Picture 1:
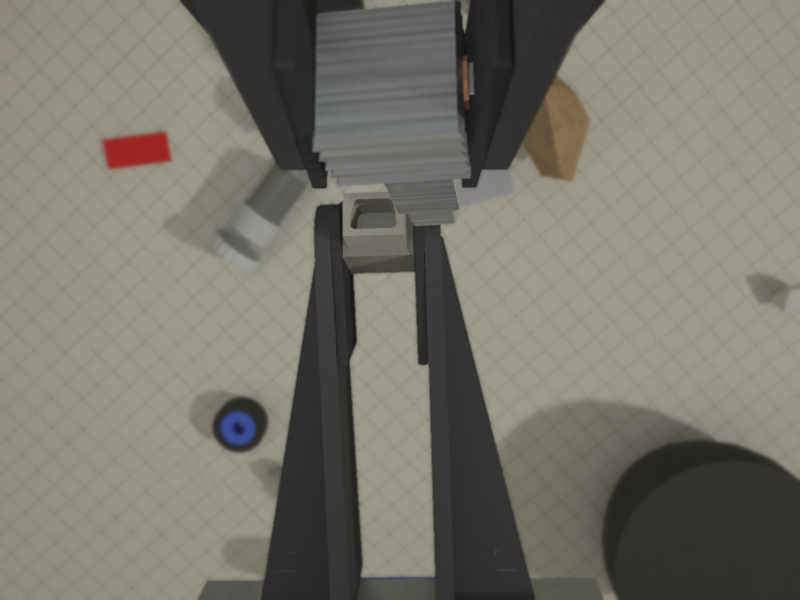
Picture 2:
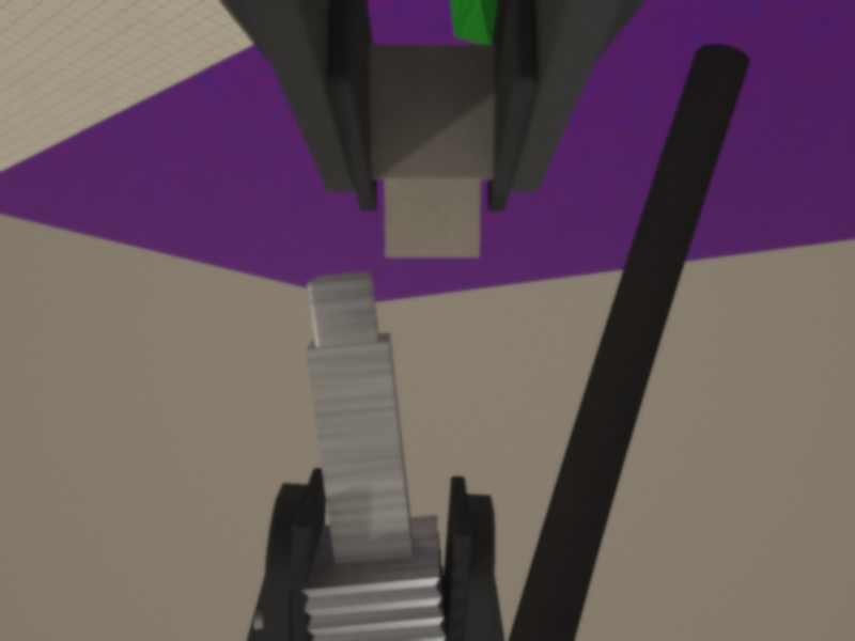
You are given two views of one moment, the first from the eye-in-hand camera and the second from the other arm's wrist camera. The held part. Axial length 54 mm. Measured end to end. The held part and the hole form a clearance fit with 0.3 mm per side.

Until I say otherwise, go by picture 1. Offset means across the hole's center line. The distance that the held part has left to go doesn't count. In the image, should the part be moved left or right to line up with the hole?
Left
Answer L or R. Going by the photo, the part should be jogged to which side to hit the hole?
L
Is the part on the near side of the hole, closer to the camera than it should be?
Yes
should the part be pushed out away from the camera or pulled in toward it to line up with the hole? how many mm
pushed out away from the camera, 3 mm
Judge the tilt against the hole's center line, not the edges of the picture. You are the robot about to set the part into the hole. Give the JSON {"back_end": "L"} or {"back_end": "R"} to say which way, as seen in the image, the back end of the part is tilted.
{"back_end": "L"}
